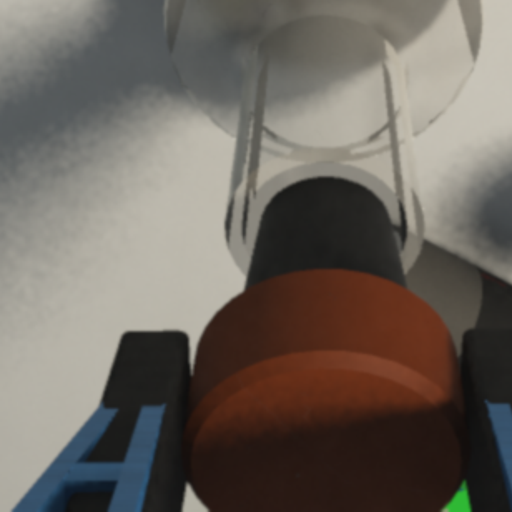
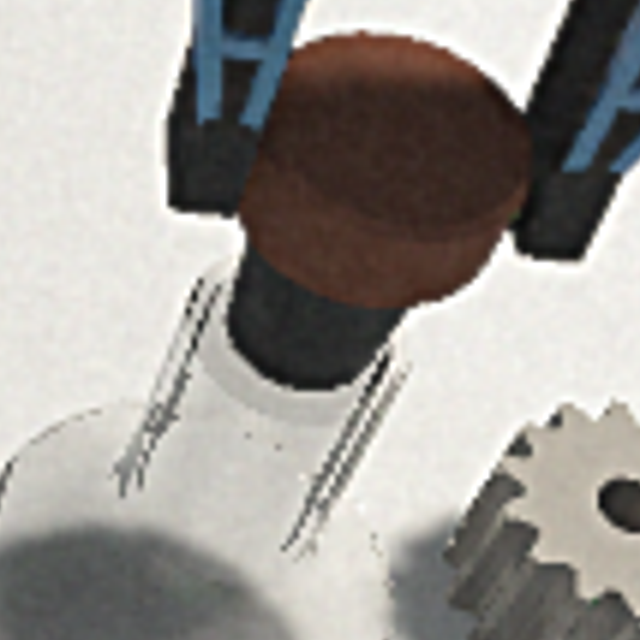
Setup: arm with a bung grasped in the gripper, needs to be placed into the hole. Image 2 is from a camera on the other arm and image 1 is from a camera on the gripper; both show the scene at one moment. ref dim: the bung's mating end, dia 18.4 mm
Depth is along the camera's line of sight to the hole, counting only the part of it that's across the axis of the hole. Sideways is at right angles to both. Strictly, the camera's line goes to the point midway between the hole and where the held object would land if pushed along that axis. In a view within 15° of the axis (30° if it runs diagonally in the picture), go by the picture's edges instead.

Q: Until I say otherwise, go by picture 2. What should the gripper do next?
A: It's lined up and straight, so push it straight in.
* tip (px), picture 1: [325, 230]
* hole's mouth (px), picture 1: [324, 230]
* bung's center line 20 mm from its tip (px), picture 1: [326, 359]
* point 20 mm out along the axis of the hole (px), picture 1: [325, 358]
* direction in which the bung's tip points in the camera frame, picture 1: [-0.01, -0.47, 0.88]
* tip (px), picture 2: [299, 330]
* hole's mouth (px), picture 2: [298, 332]
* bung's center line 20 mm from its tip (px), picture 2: [357, 211]
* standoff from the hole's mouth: 0 mm
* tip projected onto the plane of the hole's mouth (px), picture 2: [299, 331]
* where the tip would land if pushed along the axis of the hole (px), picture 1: [325, 229]
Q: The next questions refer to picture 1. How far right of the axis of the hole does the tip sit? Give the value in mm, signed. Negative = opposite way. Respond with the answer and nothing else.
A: 0
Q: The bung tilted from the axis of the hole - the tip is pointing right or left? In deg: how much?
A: 0°
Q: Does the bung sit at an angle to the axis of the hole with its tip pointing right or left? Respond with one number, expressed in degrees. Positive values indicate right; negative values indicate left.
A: 0
